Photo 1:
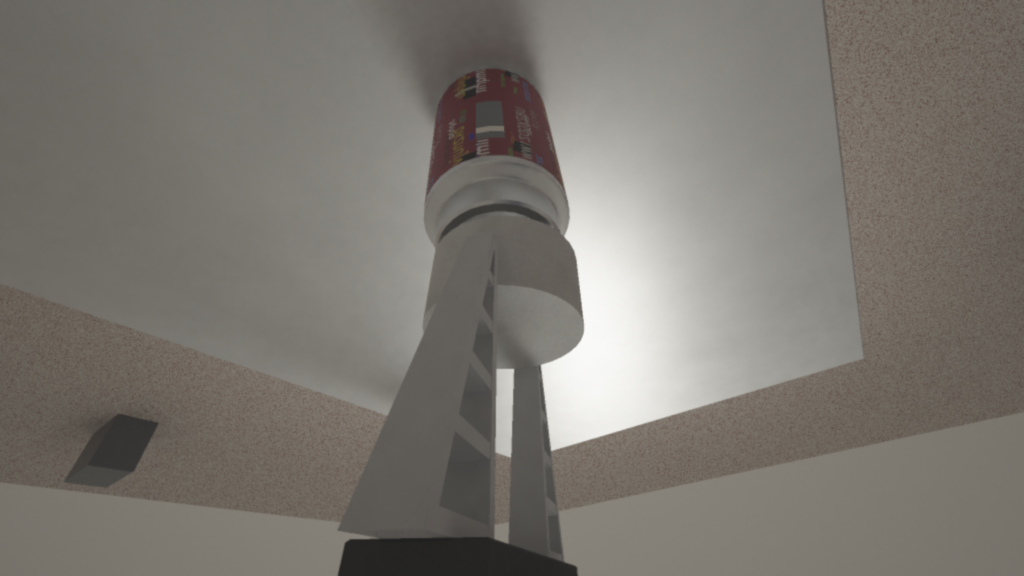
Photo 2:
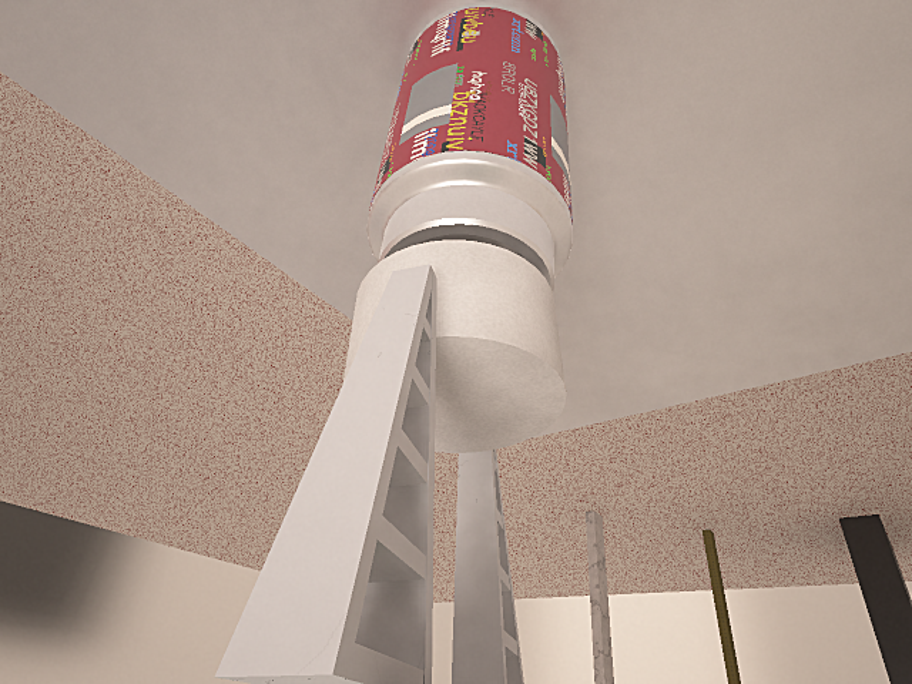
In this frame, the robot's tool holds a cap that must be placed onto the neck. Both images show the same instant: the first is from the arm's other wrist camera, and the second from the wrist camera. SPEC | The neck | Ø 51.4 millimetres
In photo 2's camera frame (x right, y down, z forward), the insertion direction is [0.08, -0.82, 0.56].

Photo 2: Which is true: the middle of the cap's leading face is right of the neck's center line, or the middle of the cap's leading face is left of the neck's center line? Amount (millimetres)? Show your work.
Leading end at (455, 312), neck at (464, 287)
Gap along the axis ≈ 9.1 mm
Pushed straight on, it lands at (457, 288)
Its miss has a component of 7.0 px left
Scale that way ≈ 3.45 px/mm
Offset = 7.0 / 3.45 = 2.0 mm
Answer: 2.0 mm left

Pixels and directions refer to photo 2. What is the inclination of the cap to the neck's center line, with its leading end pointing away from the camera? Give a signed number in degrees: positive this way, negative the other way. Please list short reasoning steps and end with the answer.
If it were straight, the cap would be seen about 53° from end-on
It's seen about 50° from end-on
Its rear end leans 53 - 50 = 3° towards the camera, so its leading end points away from the camera
Answer: 3

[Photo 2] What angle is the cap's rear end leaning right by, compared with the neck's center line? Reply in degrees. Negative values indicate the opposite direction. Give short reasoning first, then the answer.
Leading end at (455, 312)
20 mm back along its center line: (454, 371)
If it were straight, that would be at (448, 373)
The difference has a component of 5.2 px right
At about 3.85 px/mm, that's 5.2 / 3.85 = 1.4 mm
Its rear end leans asin(1.4 / 20) = 4° that way, so its leading end points left
Answer: 4

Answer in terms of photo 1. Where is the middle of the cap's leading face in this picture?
(505, 267)

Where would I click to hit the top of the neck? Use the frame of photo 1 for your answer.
(499, 252)

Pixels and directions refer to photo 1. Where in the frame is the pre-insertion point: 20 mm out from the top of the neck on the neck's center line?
(501, 290)

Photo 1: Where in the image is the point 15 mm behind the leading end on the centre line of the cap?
(504, 299)

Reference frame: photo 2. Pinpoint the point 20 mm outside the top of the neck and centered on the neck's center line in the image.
(459, 344)

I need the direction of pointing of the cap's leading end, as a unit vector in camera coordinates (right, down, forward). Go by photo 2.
[0.01, -0.80, 0.60]

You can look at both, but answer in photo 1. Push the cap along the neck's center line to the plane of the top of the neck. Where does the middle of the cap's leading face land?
(504, 251)
